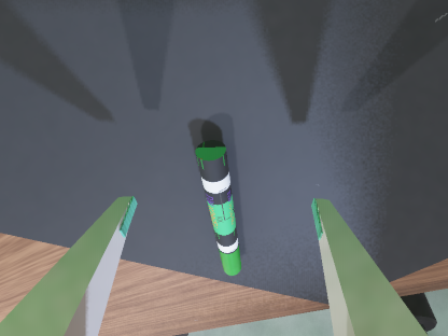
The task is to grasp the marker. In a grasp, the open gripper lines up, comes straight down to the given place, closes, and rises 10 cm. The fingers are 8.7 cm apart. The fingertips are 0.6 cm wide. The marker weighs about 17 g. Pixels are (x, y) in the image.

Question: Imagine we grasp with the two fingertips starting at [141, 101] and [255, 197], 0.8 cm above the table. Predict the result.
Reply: It slips out as the fingers close.
